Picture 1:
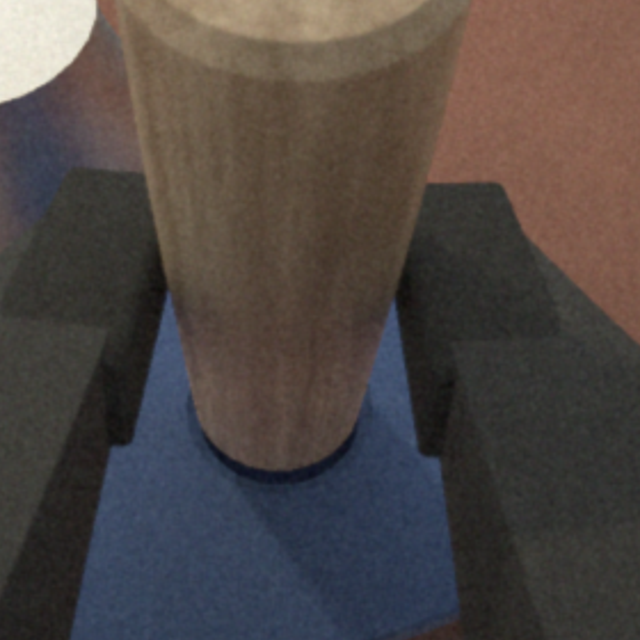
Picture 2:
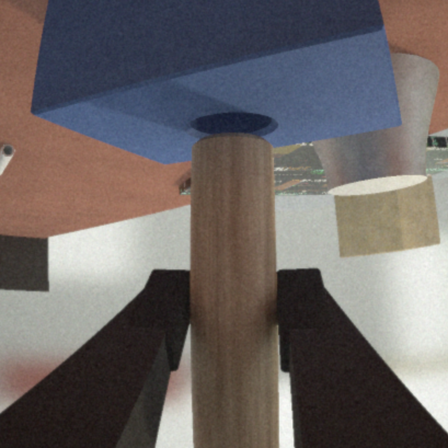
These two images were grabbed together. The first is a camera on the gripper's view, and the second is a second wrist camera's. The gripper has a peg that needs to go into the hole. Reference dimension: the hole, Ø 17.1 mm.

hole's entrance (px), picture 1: [279, 407]
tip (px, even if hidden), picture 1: [277, 397]
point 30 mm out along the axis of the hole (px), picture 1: [267, 287]
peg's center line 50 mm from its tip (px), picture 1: [287, 126]
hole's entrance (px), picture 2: [231, 128]
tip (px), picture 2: [232, 143]
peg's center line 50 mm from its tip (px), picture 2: [235, 391]
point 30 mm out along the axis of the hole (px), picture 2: [239, 275]
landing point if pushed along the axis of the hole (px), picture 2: [231, 128]
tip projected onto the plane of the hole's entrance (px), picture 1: [278, 407]
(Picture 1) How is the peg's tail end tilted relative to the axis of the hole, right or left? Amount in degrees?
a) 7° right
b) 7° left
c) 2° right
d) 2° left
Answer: c
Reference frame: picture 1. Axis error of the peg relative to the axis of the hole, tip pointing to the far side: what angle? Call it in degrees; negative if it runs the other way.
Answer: 2
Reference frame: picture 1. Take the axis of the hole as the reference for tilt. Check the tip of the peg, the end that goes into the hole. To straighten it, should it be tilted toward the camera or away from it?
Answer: Toward the camera
